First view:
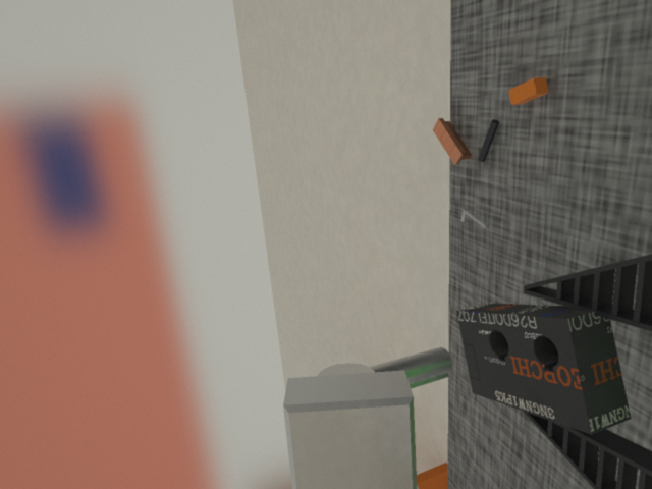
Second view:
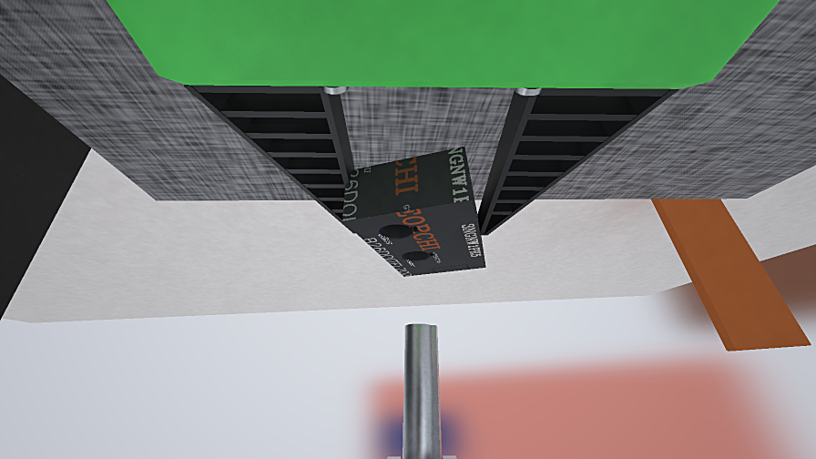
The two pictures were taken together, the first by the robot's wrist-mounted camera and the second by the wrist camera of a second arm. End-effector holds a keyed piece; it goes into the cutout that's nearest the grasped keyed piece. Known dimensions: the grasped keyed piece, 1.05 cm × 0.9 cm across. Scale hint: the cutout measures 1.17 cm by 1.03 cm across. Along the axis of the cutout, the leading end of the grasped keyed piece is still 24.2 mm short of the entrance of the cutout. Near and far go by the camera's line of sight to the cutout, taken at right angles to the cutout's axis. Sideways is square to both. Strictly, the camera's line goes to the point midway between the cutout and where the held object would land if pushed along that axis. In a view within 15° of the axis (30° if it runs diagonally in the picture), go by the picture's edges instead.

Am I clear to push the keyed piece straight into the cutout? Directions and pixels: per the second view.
No. Swing the keyed piece's rear end 2 deg to the right and 4 deg further from the camera, pivoting on its tip. Then guide it straight in.
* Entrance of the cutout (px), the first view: x=498, y=343
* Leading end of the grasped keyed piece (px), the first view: x=443, y=359
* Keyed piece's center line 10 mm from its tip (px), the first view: x=420, y=366
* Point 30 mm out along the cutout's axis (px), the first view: x=429, y=363
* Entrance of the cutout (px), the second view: x=415, y=256
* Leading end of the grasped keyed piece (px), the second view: x=418, y=326
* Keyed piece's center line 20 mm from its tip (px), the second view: x=419, y=397
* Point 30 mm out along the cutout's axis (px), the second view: x=419, y=345
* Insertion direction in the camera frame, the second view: [-0.03, -0.90, 0.44]
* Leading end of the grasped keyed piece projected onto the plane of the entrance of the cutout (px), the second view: x=415, y=256
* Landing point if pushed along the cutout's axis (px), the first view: x=498, y=343
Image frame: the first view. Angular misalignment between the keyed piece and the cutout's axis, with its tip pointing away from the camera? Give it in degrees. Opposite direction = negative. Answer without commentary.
5
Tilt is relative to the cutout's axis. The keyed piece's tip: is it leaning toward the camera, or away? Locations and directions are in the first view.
away
